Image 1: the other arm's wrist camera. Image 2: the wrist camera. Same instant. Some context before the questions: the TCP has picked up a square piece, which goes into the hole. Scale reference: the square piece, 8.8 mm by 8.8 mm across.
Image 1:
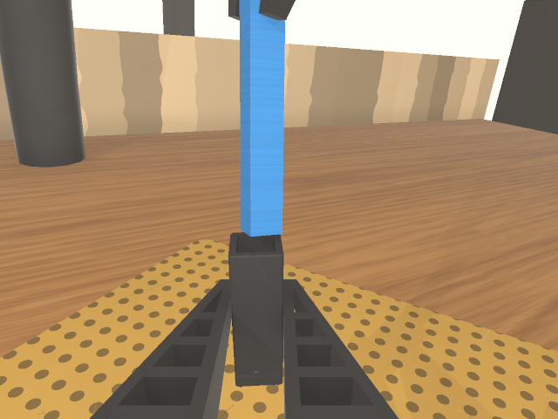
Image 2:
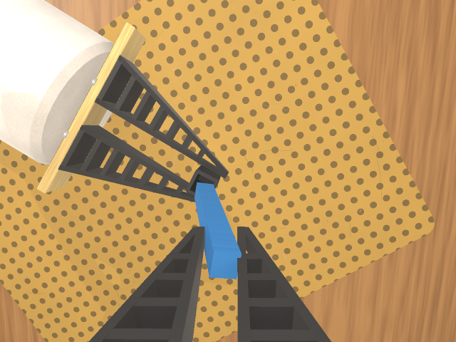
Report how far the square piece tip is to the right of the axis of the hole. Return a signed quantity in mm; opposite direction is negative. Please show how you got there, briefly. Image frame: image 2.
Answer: Tip at (203, 191), hole at (202, 186)
Gap along the axis ≈ 2.2 mm
Pushed straight in, it lands at (204, 190)
Its miss has a component of 2.1 px right
Scale that way ≈ 1.84 px/mm
Offset = 2.1 / 1.84 = 1.1 mm
Final answer: 1.1
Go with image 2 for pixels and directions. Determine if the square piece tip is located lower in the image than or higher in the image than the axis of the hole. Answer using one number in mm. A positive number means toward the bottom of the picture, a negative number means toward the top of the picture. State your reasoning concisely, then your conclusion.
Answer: Tip at (203, 191), hole at (202, 186)
Gap along the axis ≈ 2.2 mm
Pushed straight in, it lands at (204, 190)
Its miss has a component of 4.2 px toward the bottom of the picture
Scale that way ≈ 1.82 px/mm
Offset = 4.2 / 1.82 = 2.3 mm
Final answer: 2.3
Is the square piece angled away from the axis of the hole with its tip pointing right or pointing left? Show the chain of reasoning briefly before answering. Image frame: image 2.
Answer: Tip at (203, 191)
50 mm back along its center line: (215, 230)
If it were straight, that would be at (190, 215)
The difference has a component of 23.8 px right
At about 2.58 px/mm, that's 23.8 / 2.58 = 9.2 mm
Its back end leans asin(9.2 / 50) = 11° that way, so its tip points left
Final answer: left
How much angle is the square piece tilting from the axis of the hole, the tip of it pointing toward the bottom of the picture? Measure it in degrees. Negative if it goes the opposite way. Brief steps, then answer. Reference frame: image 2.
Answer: Tip at (203, 191)
50 mm back along its center line: (215, 230)
If it were straight, that would be at (190, 215)
The difference has a component of 15.9 px toward the bottom of the picture
At about 2.51 px/mm, that's 15.9 / 2.51 = 6.3 mm
Its back end leans asin(6.3 / 50) = 7° that way, so its tip points toward the top of the picture
Final answer: -7
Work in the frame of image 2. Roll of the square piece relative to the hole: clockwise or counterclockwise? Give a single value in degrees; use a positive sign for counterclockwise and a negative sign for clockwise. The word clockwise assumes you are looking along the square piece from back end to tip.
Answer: 18
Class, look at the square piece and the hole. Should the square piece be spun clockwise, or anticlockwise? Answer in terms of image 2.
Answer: clockwise
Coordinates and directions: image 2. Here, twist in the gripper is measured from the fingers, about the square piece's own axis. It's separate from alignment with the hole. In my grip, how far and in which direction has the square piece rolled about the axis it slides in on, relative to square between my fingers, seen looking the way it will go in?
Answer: 11° clockwise
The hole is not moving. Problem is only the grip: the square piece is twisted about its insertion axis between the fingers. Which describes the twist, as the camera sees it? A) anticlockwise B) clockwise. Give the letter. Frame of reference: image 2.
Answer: B
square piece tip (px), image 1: (261, 231)
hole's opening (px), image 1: (255, 242)
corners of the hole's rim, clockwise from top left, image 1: (237, 235), (273, 233), (275, 251), (236, 252)
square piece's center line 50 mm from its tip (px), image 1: (261, 35)
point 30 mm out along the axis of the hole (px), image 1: (252, 130)
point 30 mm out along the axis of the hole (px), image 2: (195, 197)
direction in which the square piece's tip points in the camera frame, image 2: [-0.16, -0.25, 0.96]
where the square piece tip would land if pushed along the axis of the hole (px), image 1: (261, 239)
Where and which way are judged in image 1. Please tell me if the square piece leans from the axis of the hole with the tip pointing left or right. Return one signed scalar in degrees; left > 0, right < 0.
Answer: 1
